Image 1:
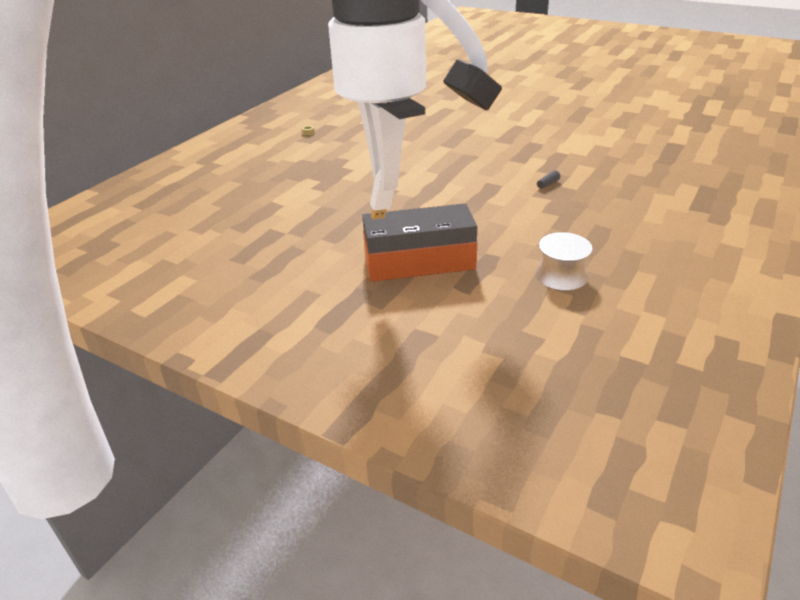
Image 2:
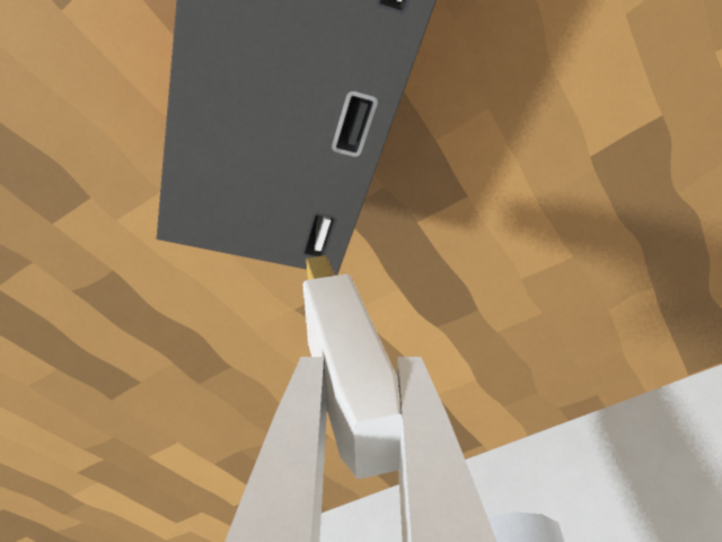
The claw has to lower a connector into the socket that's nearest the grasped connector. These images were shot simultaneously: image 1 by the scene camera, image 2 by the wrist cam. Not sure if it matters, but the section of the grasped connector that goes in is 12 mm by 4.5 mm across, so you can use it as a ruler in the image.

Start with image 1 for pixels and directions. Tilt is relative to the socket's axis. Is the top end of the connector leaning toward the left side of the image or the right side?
Right side
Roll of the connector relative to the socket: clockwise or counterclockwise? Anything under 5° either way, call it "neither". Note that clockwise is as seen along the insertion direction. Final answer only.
Counterclockwise
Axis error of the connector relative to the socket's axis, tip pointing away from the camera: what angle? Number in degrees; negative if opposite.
8
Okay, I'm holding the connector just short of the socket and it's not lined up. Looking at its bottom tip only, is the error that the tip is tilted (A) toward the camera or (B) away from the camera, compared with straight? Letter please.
B
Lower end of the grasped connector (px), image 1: (377, 217)
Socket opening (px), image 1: (378, 232)
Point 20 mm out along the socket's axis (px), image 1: (377, 213)
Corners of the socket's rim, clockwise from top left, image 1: (371, 231), (385, 230), (385, 233), (372, 234)
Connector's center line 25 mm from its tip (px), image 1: (382, 194)
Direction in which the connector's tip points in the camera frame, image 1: [-0.20, 0.70, 0.69]
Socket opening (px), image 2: (319, 236)
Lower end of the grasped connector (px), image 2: (317, 279)
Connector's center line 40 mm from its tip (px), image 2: (363, 406)
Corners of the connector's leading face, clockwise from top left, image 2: (305, 257), (326, 254), (329, 300), (309, 303)
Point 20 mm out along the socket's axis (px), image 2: (317, 292)
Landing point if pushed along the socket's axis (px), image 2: (319, 236)
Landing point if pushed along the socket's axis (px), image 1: (378, 232)
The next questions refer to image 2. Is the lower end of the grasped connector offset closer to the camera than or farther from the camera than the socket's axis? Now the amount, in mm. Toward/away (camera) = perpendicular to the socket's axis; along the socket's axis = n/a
0.0 mm
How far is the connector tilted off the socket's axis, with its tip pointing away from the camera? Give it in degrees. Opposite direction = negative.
10
